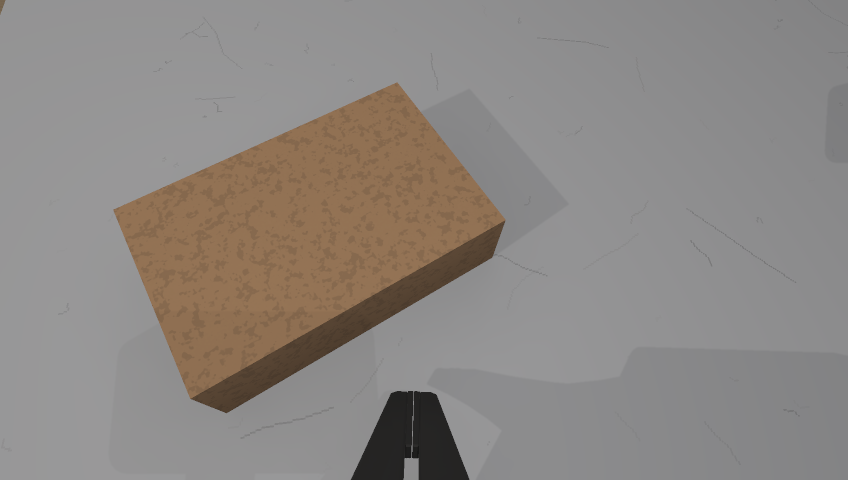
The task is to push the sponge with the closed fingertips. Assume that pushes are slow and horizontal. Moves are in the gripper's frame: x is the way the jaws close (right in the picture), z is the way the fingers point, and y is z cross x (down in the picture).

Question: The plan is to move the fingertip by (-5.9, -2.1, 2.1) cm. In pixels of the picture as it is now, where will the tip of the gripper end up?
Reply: (245, 301)

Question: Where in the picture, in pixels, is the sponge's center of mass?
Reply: (318, 235)

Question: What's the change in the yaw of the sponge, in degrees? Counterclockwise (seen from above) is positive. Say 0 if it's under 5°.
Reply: -26
